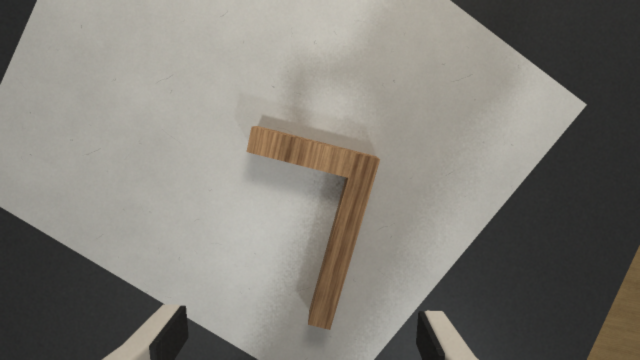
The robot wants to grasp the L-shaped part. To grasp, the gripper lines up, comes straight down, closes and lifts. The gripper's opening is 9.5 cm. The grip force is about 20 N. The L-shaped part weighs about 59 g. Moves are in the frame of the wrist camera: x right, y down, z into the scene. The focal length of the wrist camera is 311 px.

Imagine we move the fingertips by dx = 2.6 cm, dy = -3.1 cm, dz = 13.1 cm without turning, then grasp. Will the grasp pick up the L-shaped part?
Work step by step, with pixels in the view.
Open fingertips: (285, 212) and (399, 214)
Their height above the table: 1.1 cm
Way in: clear.
The fingers overlap it by 0.9 cm from their tips.
Width at the pads: 2.3 cm
Once gripped, the pads press on it head-on.
Weight: about 59 g
Center of mass: (328, 211), 1.8 cm horizontally from the middle of where it's gripped
The pads can hold that.
Answer: Yes

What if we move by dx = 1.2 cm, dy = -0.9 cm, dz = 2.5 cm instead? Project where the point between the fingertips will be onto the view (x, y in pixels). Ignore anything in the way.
(329, 281)

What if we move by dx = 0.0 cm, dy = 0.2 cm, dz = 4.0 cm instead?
(305, 293)

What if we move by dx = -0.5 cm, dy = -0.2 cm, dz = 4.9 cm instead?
(298, 280)

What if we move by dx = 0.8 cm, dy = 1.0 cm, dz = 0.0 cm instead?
(321, 349)

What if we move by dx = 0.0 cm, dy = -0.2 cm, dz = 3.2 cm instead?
(305, 291)

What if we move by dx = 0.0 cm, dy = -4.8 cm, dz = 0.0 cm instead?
(301, 207)
